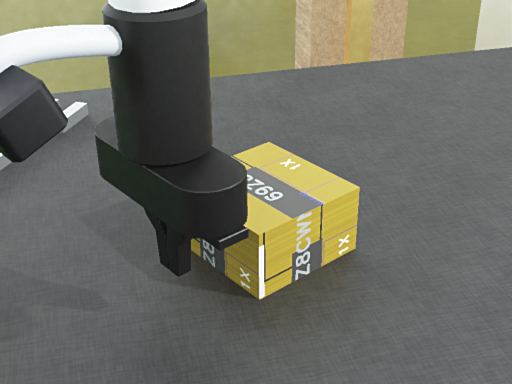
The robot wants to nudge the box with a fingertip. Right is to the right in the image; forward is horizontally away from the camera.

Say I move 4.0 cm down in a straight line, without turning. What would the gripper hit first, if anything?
The table
